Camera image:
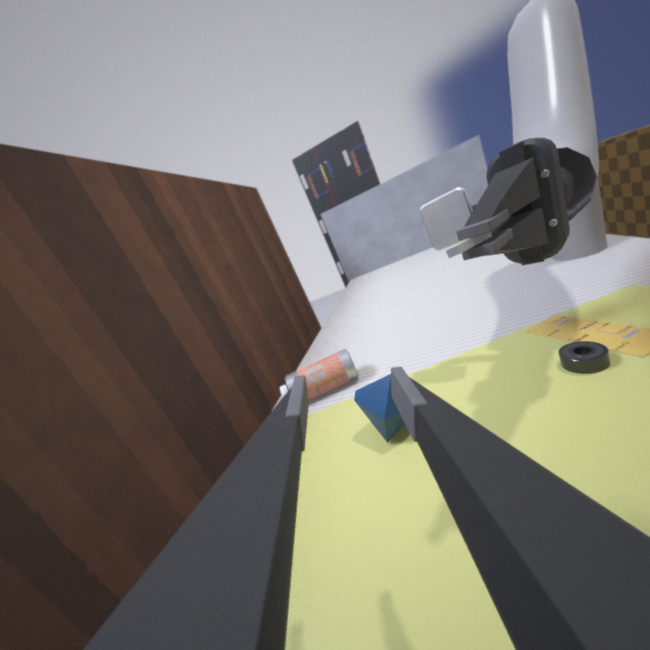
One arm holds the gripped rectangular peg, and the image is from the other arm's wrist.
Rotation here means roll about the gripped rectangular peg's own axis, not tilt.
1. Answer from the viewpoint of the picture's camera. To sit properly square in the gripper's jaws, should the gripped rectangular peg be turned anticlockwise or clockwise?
clockwise
